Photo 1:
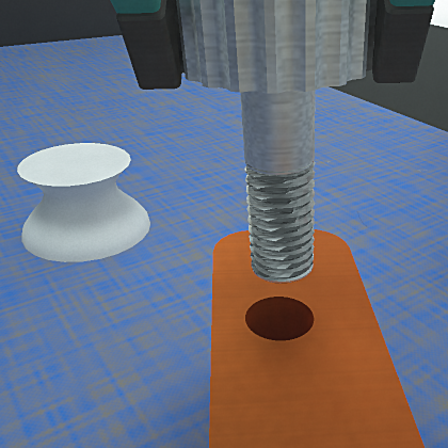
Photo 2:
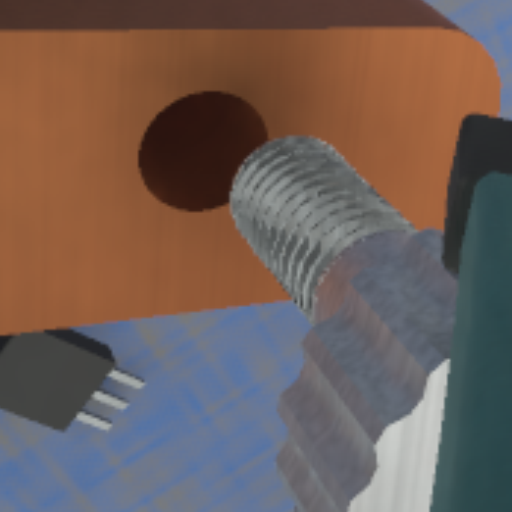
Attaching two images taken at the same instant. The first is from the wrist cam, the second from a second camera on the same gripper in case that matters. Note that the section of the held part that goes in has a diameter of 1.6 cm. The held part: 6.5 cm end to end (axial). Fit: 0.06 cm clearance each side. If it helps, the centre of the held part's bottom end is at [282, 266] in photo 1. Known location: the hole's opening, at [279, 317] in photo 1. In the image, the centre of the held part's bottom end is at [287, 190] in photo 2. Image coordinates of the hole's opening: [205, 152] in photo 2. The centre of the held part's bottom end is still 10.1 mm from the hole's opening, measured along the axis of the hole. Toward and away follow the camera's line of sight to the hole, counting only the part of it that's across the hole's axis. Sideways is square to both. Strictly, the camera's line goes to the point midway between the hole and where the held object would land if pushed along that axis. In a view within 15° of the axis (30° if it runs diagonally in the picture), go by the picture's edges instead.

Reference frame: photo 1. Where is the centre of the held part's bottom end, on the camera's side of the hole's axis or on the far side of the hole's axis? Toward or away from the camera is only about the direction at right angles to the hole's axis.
far side
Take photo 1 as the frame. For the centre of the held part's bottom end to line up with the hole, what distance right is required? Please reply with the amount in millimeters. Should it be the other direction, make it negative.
0
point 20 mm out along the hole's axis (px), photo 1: [281, 249]
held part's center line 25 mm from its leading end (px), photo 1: [279, 175]
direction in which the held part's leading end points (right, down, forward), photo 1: [0.02, 0.84, 0.54]
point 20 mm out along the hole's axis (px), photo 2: [253, 223]
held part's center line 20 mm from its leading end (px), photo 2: [348, 259]
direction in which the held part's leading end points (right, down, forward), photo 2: [-0.48, -0.37, 0.80]
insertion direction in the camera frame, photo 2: [-0.46, -0.42, 0.78]
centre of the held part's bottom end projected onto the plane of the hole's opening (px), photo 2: [261, 157]
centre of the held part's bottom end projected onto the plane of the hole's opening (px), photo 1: [281, 298]
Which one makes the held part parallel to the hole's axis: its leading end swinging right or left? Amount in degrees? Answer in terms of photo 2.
2° right
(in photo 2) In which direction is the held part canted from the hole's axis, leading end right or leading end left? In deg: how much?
2° left
